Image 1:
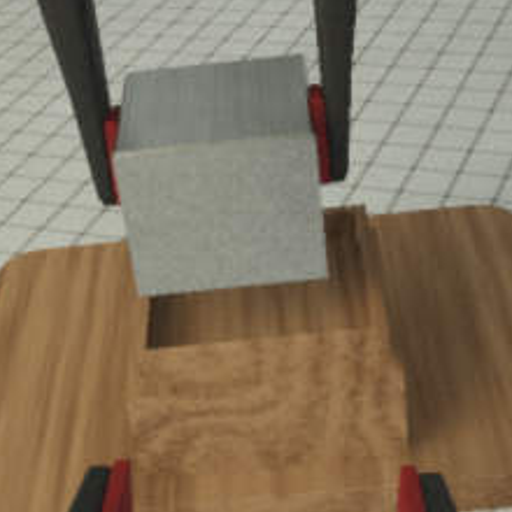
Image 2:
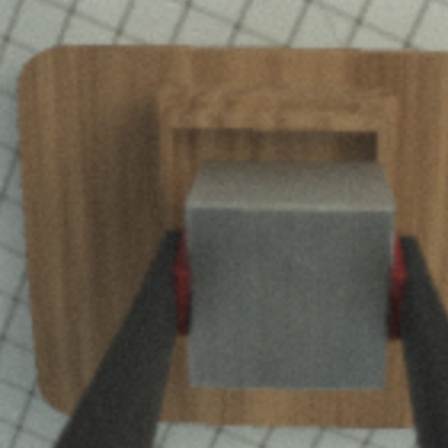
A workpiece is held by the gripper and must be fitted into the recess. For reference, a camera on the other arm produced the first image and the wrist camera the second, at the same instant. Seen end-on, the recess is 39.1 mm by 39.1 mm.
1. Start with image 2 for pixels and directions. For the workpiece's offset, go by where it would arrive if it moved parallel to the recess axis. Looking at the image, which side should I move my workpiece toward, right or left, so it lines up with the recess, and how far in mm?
Left, 3.4 mm

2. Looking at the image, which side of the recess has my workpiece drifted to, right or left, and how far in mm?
Right, 3.4 mm
